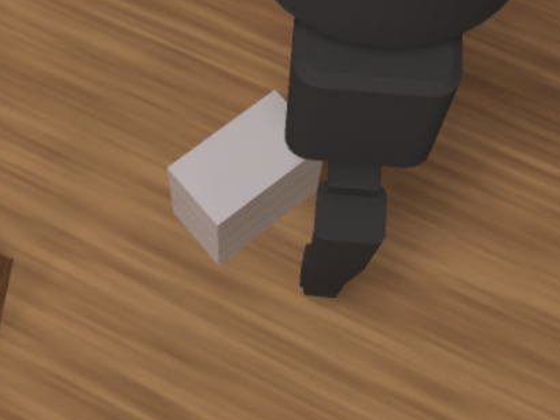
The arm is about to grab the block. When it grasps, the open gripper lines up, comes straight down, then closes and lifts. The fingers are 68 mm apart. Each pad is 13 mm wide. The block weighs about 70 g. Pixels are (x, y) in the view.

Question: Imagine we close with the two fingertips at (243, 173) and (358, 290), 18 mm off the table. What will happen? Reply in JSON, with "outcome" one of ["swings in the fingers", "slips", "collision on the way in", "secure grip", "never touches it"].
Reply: {"outcome": "collision on the way in"}
